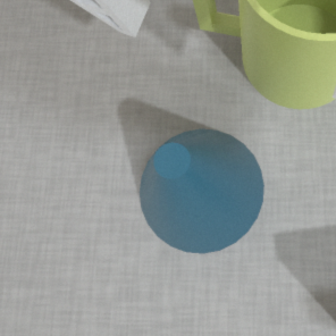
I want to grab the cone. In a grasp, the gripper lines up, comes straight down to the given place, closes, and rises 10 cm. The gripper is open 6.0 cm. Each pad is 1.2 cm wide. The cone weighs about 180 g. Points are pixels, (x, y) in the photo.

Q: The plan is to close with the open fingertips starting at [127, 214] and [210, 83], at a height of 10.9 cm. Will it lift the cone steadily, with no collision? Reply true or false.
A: false
